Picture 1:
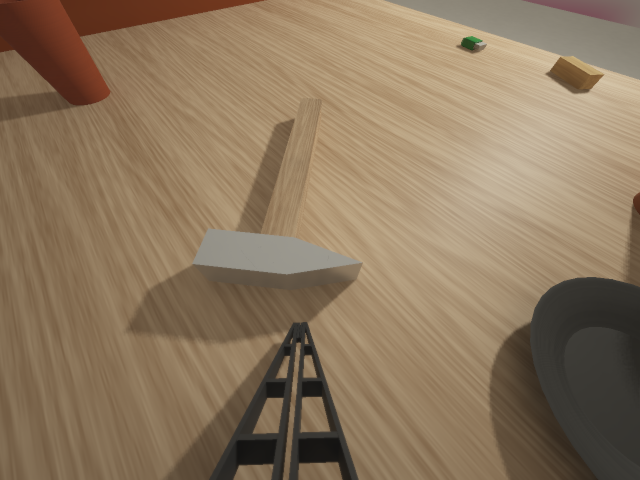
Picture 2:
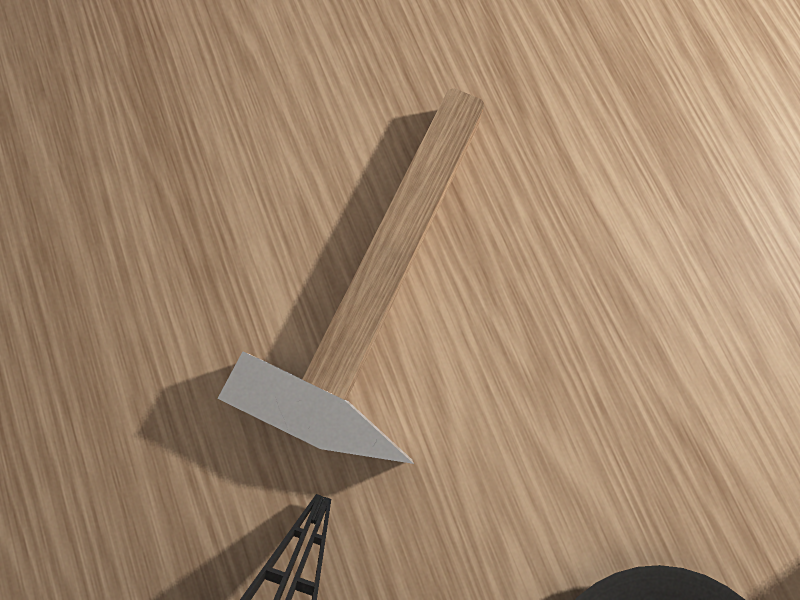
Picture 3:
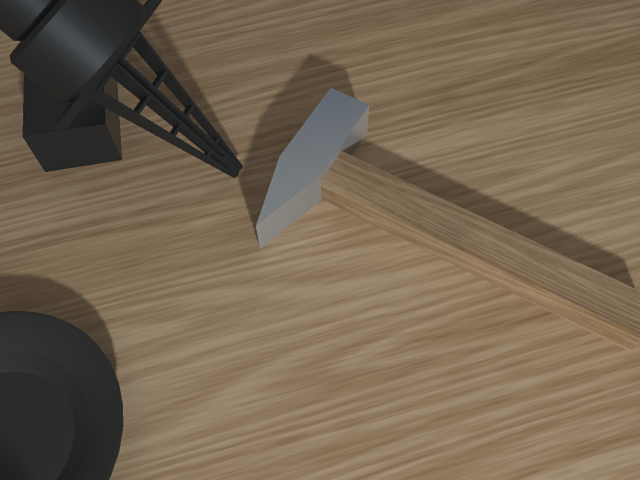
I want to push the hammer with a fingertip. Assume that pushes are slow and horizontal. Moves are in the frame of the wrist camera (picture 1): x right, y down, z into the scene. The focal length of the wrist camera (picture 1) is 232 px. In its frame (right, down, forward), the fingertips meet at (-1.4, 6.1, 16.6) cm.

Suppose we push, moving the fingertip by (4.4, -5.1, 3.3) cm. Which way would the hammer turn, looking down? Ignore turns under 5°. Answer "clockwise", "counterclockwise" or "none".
counterclockwise
